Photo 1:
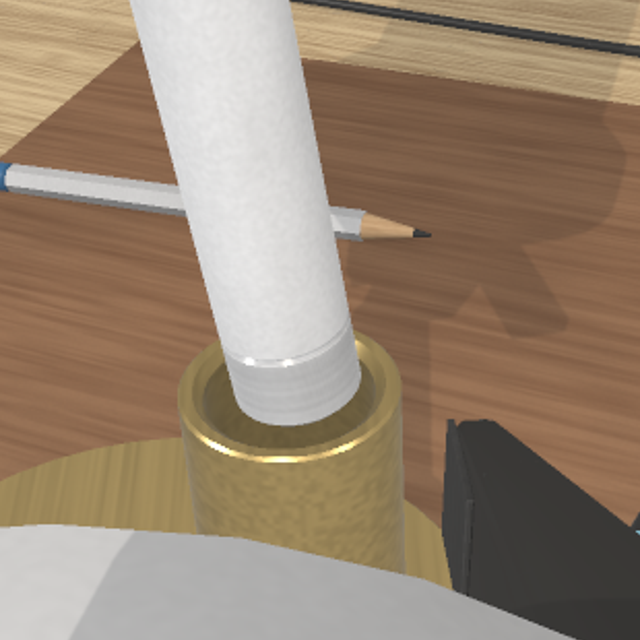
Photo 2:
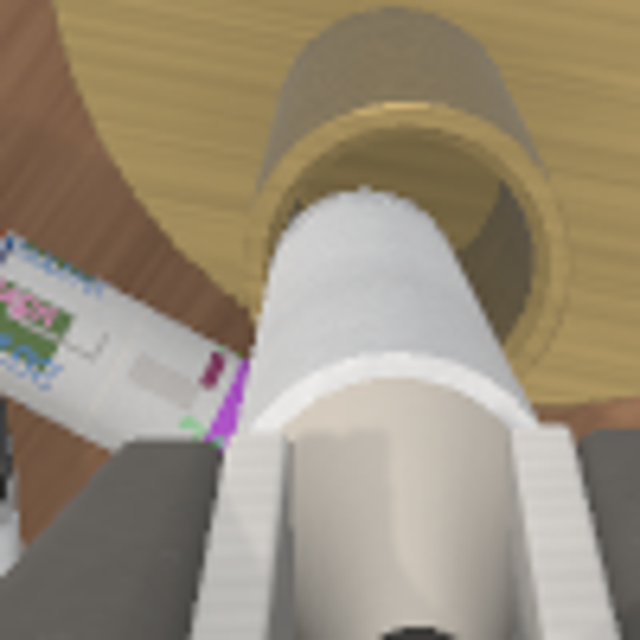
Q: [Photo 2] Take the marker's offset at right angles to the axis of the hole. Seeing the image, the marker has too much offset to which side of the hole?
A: The left
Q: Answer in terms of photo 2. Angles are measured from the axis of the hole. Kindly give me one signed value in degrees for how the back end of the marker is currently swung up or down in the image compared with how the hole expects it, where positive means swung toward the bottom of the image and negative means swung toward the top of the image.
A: -6°
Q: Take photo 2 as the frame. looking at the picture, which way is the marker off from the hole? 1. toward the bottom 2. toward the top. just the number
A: 1
